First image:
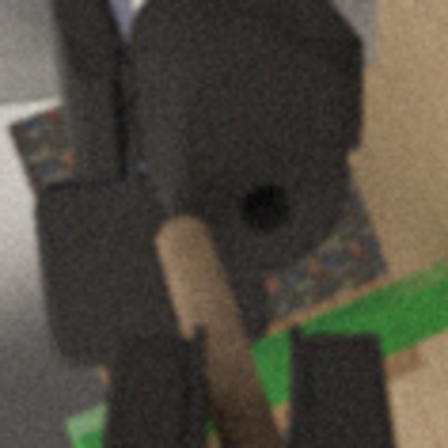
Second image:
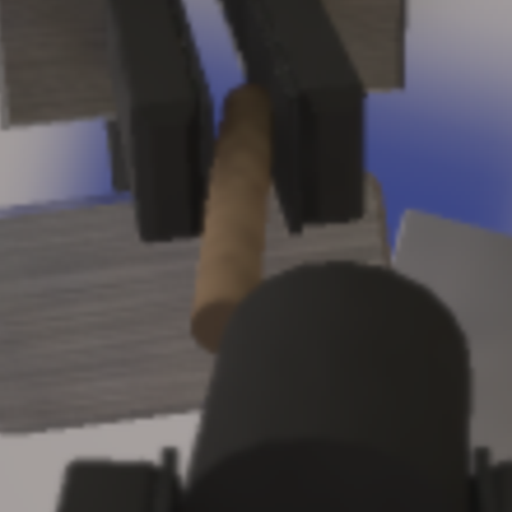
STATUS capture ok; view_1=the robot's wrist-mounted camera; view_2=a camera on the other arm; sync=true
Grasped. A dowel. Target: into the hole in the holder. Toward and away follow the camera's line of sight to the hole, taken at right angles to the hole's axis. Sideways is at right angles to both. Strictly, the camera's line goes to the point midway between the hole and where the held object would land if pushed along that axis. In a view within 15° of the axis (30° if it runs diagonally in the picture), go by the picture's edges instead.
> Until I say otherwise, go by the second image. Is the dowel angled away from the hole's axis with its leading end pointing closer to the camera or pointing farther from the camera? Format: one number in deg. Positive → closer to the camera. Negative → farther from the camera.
-1.5
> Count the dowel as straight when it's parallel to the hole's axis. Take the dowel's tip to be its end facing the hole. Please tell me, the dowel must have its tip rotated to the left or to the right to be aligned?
To the left.
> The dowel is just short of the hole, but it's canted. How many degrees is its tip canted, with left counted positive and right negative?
-4.8°
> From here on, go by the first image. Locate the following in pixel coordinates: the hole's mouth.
(267, 208)
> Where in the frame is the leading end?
(183, 238)
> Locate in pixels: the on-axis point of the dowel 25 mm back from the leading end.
(245, 429)
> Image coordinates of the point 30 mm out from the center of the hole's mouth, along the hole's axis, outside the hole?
(399, 410)
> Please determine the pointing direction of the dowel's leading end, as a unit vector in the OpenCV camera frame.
[-0.20, -0.53, 0.82]
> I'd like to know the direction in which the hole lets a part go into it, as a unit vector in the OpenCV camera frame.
[-0.28, -0.49, 0.83]
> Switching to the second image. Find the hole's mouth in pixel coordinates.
(347, 357)
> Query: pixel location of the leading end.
(224, 328)
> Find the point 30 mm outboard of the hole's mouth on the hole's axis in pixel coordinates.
(375, 149)
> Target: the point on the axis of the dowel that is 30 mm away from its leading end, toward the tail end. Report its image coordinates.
(248, 116)
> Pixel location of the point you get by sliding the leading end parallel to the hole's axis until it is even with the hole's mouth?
(219, 344)
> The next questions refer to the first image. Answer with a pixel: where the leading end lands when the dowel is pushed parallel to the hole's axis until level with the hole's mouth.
(177, 228)
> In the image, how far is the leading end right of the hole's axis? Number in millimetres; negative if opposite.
-8
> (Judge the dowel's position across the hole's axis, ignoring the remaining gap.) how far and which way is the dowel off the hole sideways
8 mm left
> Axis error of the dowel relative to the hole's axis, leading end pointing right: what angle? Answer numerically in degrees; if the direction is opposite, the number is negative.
5.0
